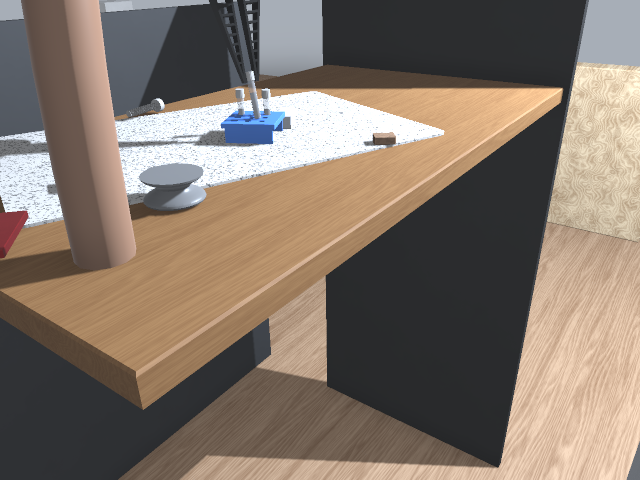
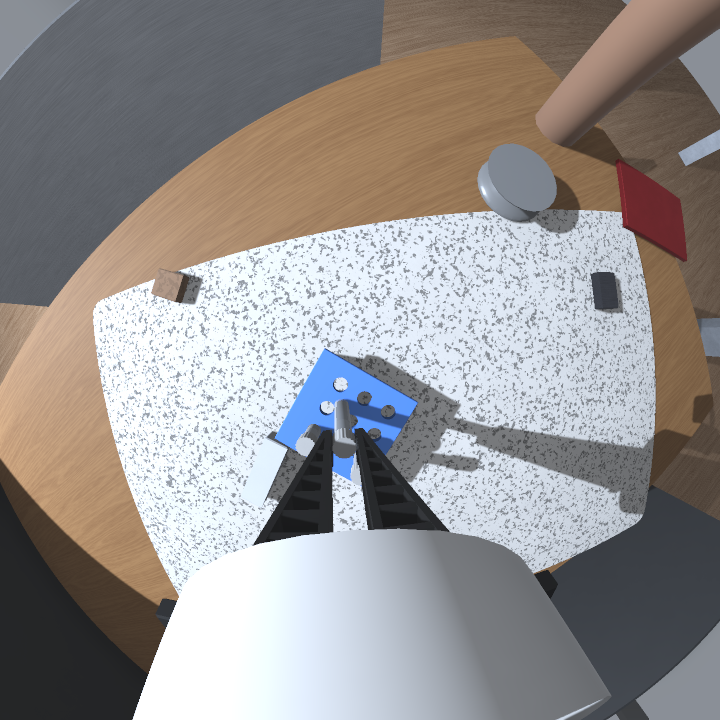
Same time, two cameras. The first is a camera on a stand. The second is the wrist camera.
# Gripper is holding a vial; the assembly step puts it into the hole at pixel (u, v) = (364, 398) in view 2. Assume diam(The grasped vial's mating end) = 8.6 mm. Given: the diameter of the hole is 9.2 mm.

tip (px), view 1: x=257, y=118
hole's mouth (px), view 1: x=247, y=120
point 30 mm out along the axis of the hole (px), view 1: x=245, y=96
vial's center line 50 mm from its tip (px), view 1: x=249, y=76
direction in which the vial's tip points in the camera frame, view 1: [0.15, 0.93, 0.34]
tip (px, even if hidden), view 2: x=341, y=404
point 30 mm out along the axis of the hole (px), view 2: x=365, y=409
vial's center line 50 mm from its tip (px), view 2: x=343, y=442
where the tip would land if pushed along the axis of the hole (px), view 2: x=341, y=404
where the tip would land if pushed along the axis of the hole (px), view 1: x=257, y=119

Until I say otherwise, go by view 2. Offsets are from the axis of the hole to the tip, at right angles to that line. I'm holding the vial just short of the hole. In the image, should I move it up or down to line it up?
up

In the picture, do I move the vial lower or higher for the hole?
Move it higher in the picture.

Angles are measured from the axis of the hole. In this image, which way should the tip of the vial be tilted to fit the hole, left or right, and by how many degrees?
Right, 5 degrees

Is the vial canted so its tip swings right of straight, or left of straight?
Left

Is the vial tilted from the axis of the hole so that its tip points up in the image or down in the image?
up

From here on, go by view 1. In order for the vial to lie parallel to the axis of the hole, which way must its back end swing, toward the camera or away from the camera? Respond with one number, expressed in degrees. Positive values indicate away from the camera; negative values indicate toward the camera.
-8

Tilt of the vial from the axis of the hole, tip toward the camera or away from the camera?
toward
